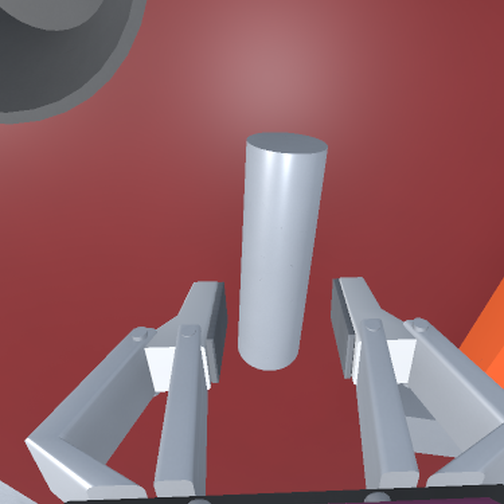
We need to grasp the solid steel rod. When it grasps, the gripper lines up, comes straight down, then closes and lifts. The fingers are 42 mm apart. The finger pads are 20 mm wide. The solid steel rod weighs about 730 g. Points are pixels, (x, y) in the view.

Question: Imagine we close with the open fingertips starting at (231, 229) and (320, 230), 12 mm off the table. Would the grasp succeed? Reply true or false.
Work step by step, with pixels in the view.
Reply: Way in: clear.
The fingers overlap it by 21 mm from their tips.
Width at the pads: 33 mm
Once gripped, the pads press on it head-on.
Weight: about 730 g
Center of mass: (276, 257), 12 mm horizontally from the middle of where it's gripped
The pads can hold that.
Answer: true
